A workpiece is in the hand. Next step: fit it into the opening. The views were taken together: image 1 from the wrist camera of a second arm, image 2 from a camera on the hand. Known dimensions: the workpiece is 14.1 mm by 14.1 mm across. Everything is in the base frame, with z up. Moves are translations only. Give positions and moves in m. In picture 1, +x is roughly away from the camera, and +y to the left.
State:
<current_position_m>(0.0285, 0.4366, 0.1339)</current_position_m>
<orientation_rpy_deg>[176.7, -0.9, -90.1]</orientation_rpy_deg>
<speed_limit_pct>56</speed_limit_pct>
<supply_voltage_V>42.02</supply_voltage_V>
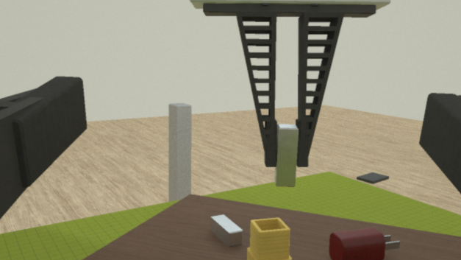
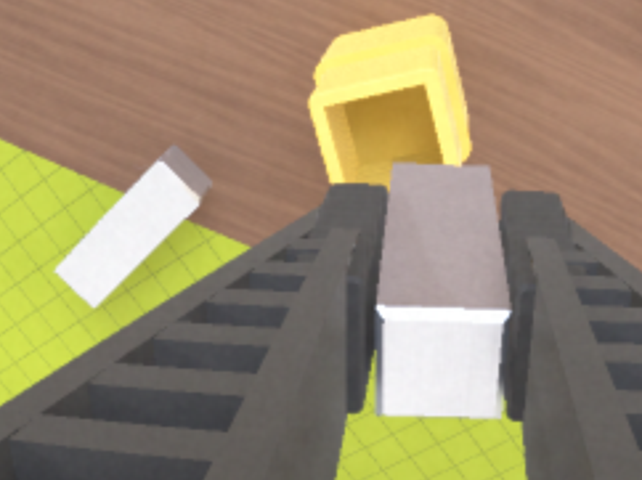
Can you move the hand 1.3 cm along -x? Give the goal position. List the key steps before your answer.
Now at (0.0285, 0.4366, 0.1339)
Move by (-0.0130, 0.0000, 0.0000)
x: 0.0285 - 0.0130 = 0.0155
y: 0.4366 + 0.0000 = 0.4366
z: 0.1339 + 0.0000 = 0.1339
Answer: (0.0155, 0.4366, 0.1339)
